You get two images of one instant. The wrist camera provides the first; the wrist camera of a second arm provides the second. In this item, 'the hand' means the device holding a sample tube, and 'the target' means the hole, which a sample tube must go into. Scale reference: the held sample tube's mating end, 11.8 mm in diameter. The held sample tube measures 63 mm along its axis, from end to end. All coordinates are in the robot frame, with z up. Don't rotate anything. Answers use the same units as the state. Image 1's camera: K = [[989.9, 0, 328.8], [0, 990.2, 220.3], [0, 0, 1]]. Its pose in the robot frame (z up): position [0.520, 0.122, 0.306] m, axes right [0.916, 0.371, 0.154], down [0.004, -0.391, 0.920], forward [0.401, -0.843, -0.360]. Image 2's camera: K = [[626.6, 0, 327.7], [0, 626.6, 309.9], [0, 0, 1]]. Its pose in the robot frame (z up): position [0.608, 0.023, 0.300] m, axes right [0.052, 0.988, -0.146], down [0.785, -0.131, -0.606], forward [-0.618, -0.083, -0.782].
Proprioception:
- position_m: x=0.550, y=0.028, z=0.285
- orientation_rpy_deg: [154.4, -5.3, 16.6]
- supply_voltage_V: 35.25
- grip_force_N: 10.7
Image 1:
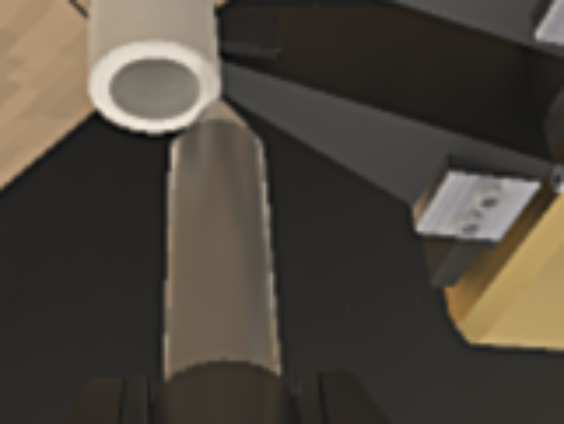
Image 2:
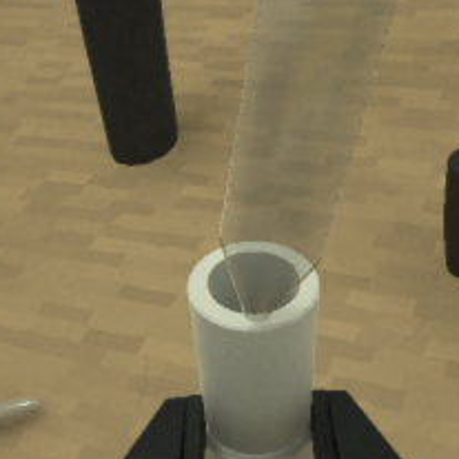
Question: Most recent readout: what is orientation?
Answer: [154.4, -5.3, 16.6]

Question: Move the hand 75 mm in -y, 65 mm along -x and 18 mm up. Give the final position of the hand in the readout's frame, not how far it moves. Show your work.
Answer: Now at x=0.550, y=0.028, z=0.285
Move by x=-0.065, y=-0.075, z=0.018
x: 0.550 - 0.065 = 0.485
y: 0.028 - 0.075 = -0.047
z: 0.285 + 0.018 = 0.303
Answer: x=0.485, y=-0.047, z=0.303
